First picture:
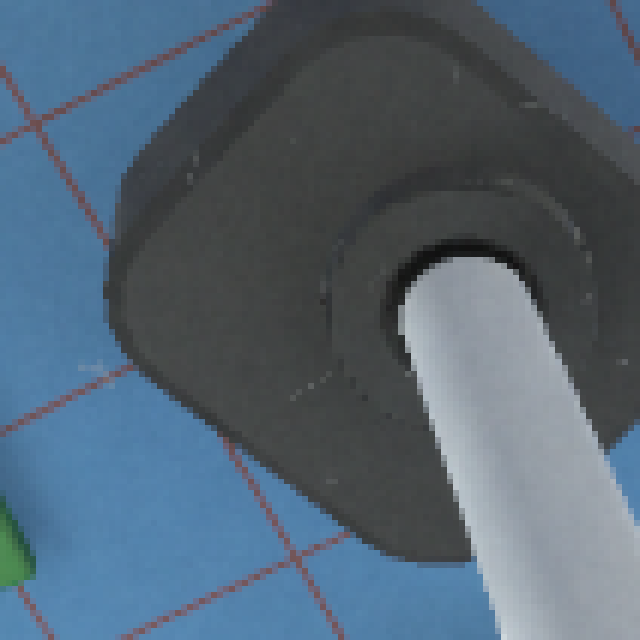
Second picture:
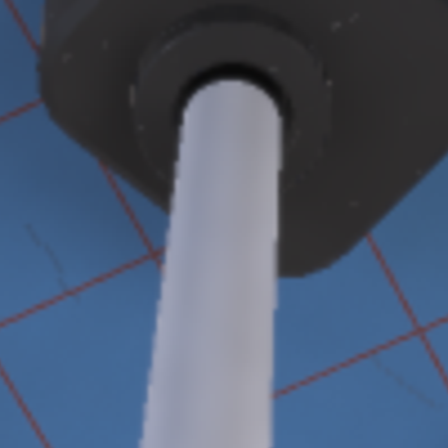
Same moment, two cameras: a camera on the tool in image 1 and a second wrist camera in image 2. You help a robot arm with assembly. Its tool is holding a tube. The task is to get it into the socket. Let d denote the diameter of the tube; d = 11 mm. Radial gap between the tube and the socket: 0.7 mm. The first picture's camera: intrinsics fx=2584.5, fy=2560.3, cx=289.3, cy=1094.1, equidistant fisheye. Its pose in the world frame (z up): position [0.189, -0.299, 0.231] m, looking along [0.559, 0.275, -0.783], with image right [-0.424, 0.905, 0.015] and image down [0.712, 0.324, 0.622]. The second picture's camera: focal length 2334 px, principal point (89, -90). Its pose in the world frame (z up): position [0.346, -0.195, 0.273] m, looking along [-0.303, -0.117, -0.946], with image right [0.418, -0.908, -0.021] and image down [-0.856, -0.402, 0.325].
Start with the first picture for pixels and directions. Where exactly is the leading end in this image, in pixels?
(467, 317)
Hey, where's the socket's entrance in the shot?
(463, 313)
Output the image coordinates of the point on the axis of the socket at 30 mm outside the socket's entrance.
(493, 458)
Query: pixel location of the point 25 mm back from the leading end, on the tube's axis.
(515, 439)
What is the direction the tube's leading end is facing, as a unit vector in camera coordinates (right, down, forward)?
[-0.08, -0.62, 0.78]
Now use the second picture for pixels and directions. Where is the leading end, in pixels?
(231, 125)
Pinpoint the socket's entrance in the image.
(232, 115)
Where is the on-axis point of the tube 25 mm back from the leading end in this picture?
(223, 223)
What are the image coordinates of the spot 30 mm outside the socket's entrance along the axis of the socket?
(243, 235)
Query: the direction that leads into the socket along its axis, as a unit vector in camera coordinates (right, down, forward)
[0.02, -0.32, 0.95]
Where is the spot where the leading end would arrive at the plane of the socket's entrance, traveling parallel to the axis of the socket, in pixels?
(230, 118)
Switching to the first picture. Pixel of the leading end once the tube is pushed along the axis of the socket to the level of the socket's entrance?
(465, 309)
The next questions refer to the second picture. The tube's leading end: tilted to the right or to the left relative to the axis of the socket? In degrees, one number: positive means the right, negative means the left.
+4
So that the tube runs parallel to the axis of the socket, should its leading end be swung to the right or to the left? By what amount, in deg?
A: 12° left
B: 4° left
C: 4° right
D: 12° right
B
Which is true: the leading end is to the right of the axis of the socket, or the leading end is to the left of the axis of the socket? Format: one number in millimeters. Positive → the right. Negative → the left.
0
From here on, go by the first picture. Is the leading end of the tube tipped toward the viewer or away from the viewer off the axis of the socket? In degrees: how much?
1° toward
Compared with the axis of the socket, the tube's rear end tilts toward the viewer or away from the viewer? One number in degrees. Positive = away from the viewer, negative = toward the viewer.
+1
